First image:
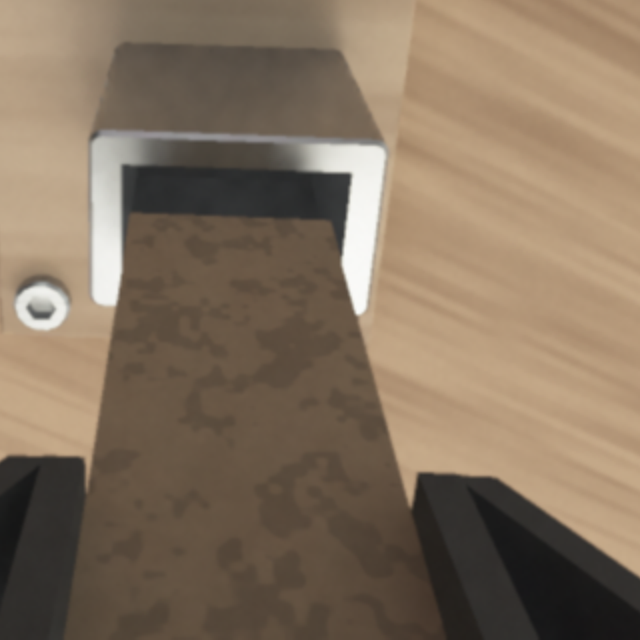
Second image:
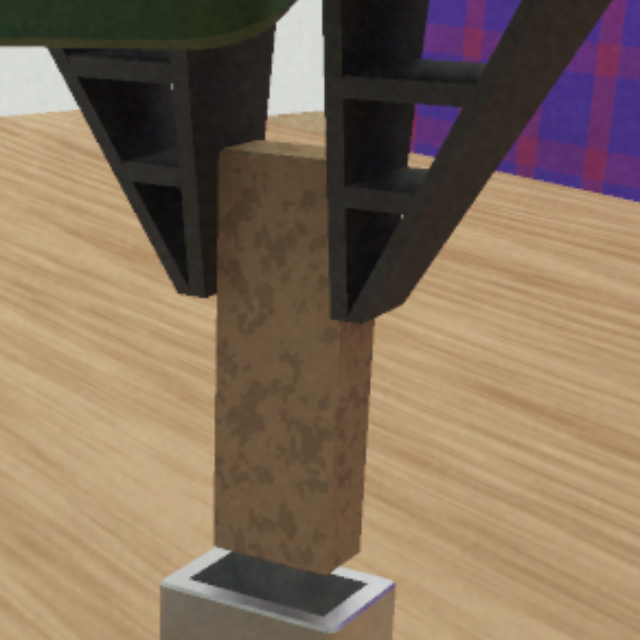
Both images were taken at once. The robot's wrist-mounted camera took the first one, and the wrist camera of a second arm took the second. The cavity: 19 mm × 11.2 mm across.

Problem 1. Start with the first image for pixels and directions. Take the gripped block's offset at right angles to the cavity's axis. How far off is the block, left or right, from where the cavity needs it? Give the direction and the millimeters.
0.6 mm left
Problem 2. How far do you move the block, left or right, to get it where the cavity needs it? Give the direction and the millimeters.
0.6 mm right
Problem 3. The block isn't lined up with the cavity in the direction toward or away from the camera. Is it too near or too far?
Too far
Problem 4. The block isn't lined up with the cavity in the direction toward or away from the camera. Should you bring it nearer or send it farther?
Nearer
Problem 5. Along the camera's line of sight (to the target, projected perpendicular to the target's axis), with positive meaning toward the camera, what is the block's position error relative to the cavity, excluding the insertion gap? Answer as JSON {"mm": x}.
{"mm": -0.7}
